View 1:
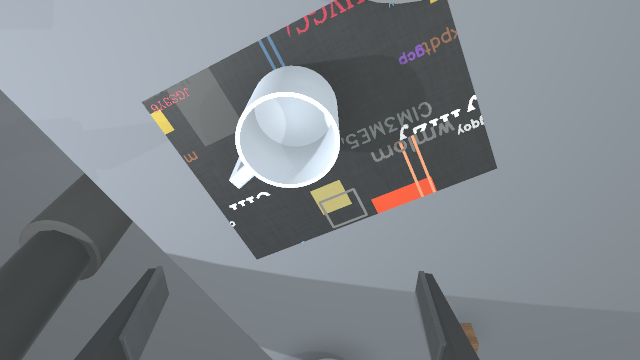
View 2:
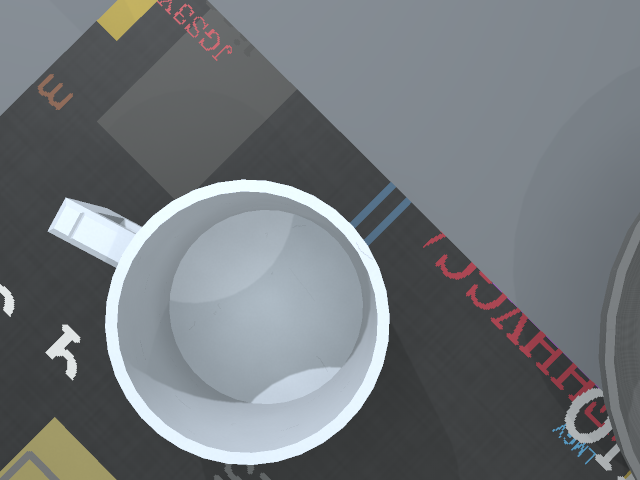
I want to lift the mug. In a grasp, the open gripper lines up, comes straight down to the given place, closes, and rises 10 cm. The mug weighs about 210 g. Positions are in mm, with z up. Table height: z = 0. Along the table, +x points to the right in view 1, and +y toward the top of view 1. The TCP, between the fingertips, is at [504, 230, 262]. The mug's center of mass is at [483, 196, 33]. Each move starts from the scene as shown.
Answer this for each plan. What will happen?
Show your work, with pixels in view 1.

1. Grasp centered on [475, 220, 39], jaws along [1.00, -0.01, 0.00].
Open fingertips: [225, 102] and [327, 103]
Their height above the table: 39 mm
Way in: a finger hits the mug at [329, 112].
Answer: A finger hits the mug on the way in.

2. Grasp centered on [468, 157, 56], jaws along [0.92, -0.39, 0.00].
Open fingertips: [223, 159] and [315, 192]
Their height above the table: 56 mm
Way in: clear.
The fingers overlap it by 23 mm from their tips.
Width at the pads: 38 mm
Once gripped, the pads press on it head-on.
Weight: about 210 g
Center of mass: [287, 125], 41 mm horizontally from the middle of where it's gripped
The pads can hold that.
Answer: It's held firmly, and lifts cleanly.

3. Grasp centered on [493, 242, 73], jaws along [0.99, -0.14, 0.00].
Open fingertips: [235, 81] and [351, 97]
Their height above the table: 73 mm
Way in: clear.
The fingers overlap it by 6 mm from their tips.
They meet a corner or a slope.
That's too steep for friction to hold.
Answer: It slips out as the fingers close.
